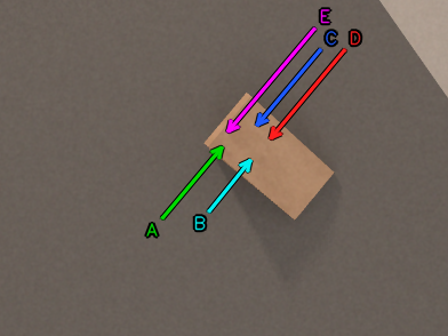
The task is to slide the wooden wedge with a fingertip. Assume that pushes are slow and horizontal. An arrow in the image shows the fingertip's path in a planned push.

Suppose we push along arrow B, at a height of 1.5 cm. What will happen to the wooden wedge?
It slides along with almost no turn.
